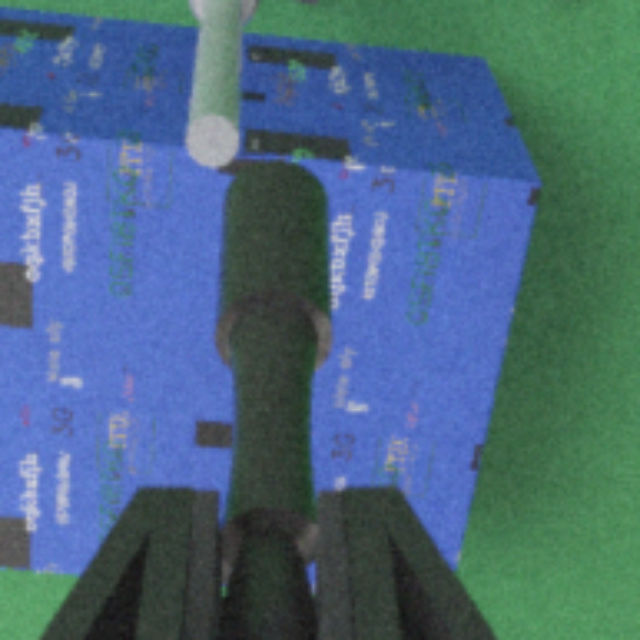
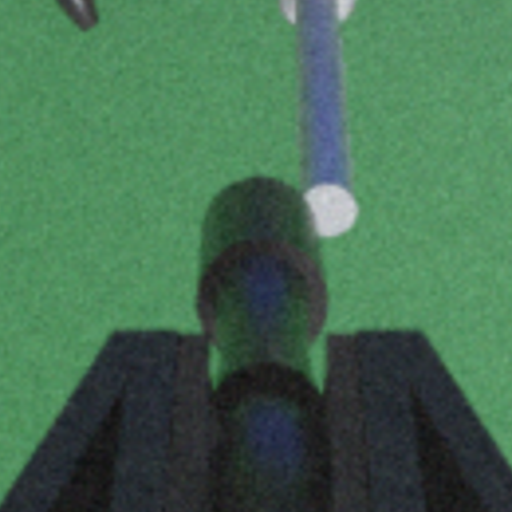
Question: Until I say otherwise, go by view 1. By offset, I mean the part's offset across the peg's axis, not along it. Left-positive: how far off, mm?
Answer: -7.2 mm

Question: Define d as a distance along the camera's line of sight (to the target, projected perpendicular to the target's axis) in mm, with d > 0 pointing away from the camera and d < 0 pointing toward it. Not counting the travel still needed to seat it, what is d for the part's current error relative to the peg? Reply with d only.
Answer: 2.9

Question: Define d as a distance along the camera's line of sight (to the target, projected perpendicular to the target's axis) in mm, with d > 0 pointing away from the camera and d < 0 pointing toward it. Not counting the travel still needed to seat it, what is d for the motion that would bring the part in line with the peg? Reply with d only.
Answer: -2.9

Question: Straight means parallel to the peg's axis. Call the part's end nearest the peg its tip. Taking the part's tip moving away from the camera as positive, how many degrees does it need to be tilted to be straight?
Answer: 12°

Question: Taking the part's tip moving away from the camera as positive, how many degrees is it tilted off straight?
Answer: -12°

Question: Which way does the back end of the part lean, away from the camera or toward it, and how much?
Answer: Away from the camera, 12 degrees.
